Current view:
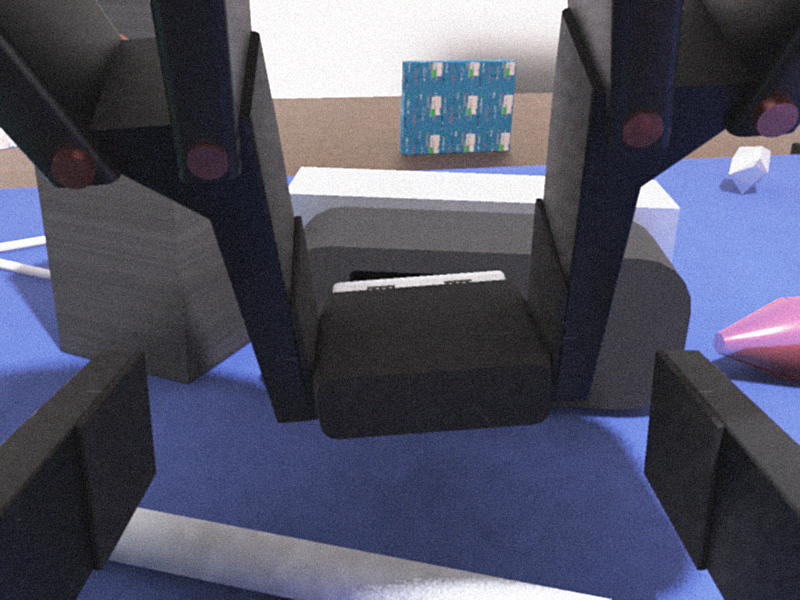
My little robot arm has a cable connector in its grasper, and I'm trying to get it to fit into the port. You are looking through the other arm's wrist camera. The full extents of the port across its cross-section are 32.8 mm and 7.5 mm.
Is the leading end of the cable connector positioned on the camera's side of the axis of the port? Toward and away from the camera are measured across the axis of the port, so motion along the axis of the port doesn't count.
Yes

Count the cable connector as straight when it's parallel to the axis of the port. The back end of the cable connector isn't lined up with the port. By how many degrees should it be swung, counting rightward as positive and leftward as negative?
-5°

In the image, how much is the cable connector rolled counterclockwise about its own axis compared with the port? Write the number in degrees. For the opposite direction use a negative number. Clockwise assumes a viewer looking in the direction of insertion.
5

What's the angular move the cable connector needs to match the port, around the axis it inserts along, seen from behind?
5 degrees clockwise

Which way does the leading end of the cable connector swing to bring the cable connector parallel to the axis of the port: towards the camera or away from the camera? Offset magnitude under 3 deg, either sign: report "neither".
neither

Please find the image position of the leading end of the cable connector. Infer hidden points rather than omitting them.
(419, 294)

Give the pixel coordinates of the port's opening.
(427, 290)

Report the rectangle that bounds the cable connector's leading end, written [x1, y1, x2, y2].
[332, 270, 504, 317]

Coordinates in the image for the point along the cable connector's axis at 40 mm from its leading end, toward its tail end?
(433, 395)

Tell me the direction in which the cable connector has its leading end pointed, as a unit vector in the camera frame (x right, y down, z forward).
[-0.03, -0.38, 0.92]

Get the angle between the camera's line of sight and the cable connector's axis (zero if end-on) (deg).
22 deg

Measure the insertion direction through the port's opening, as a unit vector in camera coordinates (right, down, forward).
[0.05, -0.39, 0.92]

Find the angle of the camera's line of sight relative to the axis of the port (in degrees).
22 deg

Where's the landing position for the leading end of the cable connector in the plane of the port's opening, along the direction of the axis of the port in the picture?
(421, 267)

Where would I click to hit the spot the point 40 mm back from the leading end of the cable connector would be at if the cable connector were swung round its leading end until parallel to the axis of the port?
(411, 397)

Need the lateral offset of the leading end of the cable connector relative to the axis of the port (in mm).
5.3 mm
